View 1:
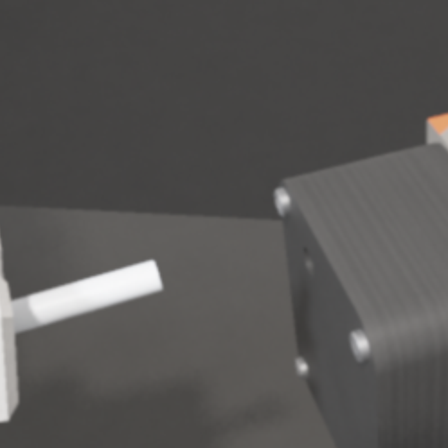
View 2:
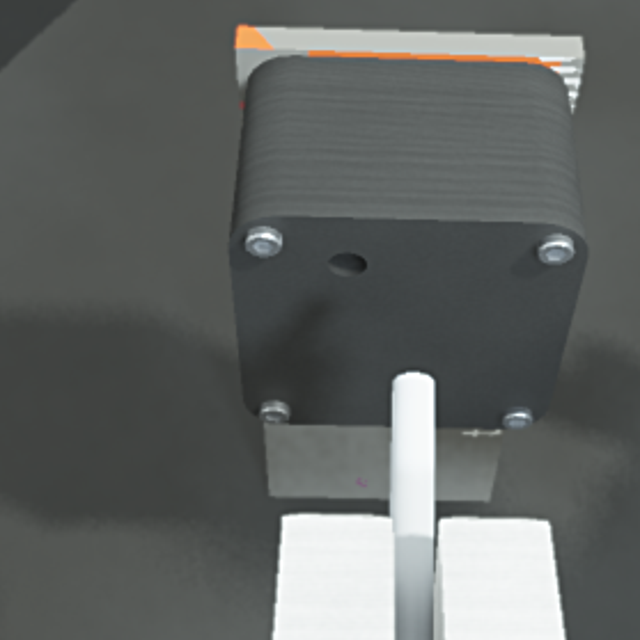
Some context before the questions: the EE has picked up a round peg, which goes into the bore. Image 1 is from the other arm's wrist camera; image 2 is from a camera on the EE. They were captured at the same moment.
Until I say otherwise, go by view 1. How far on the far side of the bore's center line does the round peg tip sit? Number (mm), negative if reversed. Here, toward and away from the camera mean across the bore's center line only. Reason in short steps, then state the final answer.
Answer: View 1: leading end at (157,275), bore at (308,262)
View 2: leading end at (413,383), bore at (347,264)
Let g be the gap along the axis, d the offset away from view 1's camera, and s the offset downward in view 1
s ≈ -4.9 mm
In view 1 it looks 26.0 mm out along the axis: 0.98 g + 0.2 d = 26.0
In view 2 it looks 9.1 mm across the axis (right is positive): -0.75 d + 0.66 s = 9.1
Solving: g = 29.9 mm, d = -16.4 mm
Answer: -16.4

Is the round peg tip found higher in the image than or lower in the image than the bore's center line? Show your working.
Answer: Leading end at (157,275), bore at (308,262)
Gap along the axis ≈ 29.8 mm
Pushed straight in, it lands at (319,232)
Its miss has a component of 25.6 px up in the image
Scale that way ≈ 5.26 px/mm
Offset = 25.6 / 5.26 = 4.9 mm
Answer: Higher

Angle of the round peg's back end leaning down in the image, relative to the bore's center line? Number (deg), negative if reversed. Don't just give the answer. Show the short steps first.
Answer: Leading end at (157,275)
20 mm back along its center line: (42,308)
If it were straight, that would be at (41,306)
The difference has a component of 2.9 px down in the image
At about 5.91 px/mm, that's 2.9 / 5.91 = 0.5 mm
Its back end leans asin(0.5 / 20) = 1° that way, so its leading end points up in the image
Answer: +1
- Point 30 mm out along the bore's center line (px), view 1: (160,302)
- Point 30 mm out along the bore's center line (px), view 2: (341,437)
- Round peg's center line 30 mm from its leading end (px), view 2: (410,613)
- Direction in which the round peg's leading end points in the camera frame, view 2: [0.02, -0.78, 0.62]
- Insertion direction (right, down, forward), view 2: [0.01, -0.76, 0.65]
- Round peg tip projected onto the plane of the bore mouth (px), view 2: (411,207)

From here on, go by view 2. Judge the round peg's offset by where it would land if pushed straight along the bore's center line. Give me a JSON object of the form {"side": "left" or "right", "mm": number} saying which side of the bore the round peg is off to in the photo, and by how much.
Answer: {"side": "right", "mm": 9.5}

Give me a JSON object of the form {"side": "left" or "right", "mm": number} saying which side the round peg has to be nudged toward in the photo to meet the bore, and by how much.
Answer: {"side": "left", "mm": 9.5}
